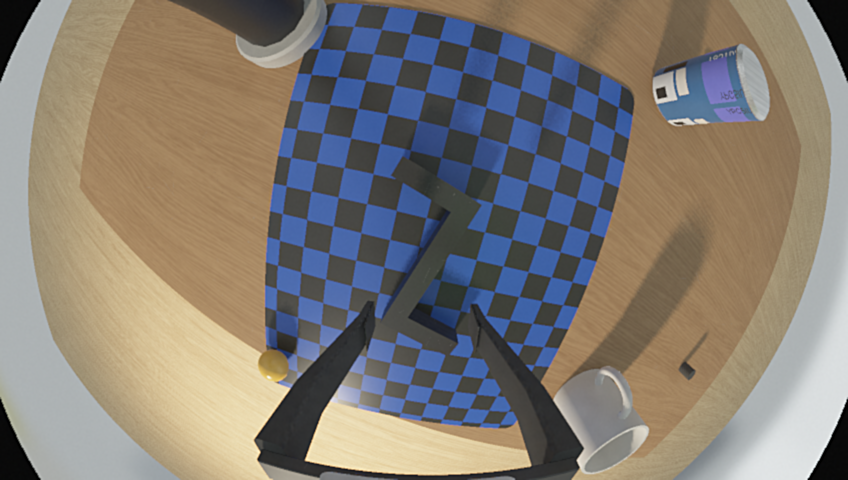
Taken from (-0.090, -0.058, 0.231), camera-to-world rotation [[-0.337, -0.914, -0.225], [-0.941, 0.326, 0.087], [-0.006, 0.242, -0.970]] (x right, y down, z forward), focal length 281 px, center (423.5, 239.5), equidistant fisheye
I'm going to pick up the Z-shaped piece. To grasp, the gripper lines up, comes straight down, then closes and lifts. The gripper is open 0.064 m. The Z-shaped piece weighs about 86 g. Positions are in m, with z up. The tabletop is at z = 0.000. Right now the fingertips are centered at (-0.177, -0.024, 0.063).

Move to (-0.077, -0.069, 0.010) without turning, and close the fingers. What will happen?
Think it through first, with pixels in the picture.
Open fingertips: (392, 151) and (474, 153)
Their height above the table: 0.010 m
Way in: clear.
The fingers overlap it by 0.014 m from their tips.
They meet a corner or a slope.
That's too steep for friction to hold.
Answer: It slips out as the fingers close.

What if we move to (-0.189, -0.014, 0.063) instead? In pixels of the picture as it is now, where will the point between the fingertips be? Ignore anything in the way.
(414, 332)

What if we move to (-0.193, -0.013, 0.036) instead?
(415, 318)

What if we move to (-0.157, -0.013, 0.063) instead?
(395, 293)

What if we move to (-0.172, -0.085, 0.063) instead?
(505, 279)

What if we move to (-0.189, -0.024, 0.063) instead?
(427, 328)

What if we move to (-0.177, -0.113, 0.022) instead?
(525, 254)
